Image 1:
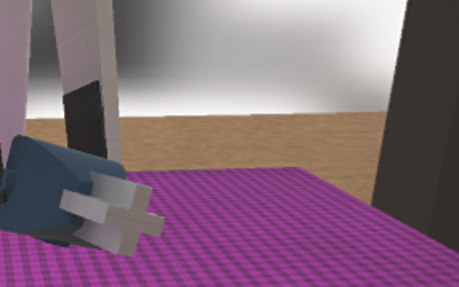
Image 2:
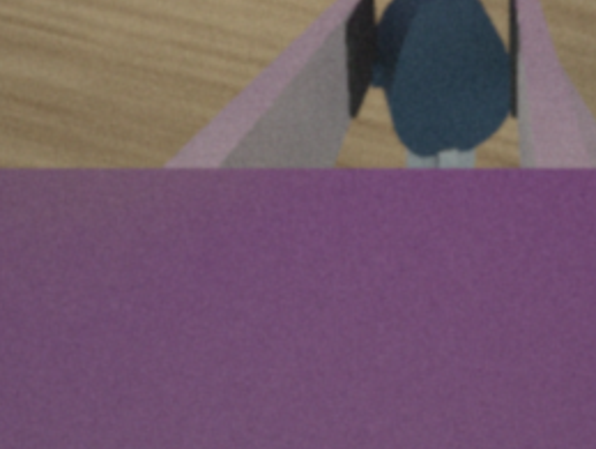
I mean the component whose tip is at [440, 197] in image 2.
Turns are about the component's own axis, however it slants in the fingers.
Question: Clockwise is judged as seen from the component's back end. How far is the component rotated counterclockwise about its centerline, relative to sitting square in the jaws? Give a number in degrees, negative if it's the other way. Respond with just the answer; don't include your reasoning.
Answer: 16

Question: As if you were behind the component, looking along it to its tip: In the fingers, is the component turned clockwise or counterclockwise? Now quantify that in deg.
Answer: 16° counterclockwise

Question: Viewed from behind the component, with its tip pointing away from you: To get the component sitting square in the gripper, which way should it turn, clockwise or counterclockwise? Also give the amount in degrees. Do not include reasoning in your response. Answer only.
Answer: 16° clockwise
